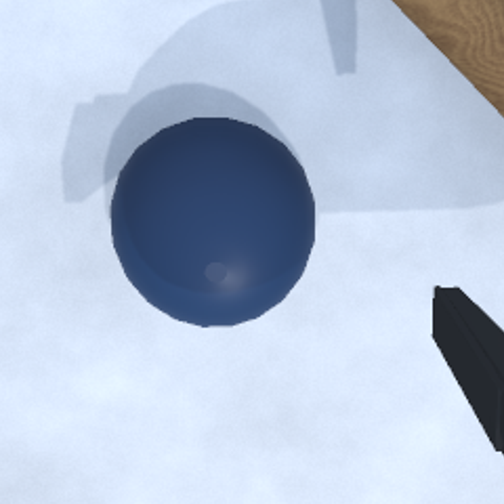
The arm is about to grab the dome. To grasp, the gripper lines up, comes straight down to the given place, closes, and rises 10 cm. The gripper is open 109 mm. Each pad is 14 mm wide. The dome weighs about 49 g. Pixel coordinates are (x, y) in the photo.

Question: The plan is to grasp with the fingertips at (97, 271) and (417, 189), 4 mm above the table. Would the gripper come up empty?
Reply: No
